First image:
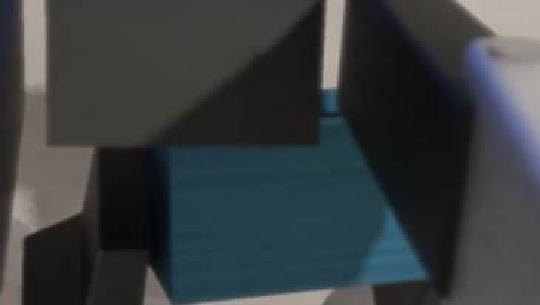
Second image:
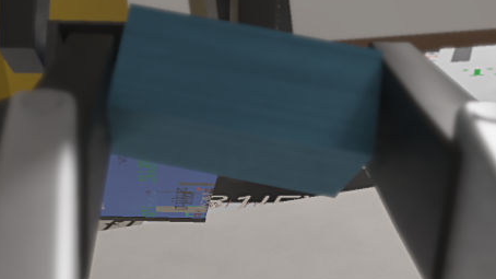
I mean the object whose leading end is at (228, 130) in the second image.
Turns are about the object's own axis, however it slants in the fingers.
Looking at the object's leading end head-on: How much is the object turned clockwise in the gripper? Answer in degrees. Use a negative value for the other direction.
-9
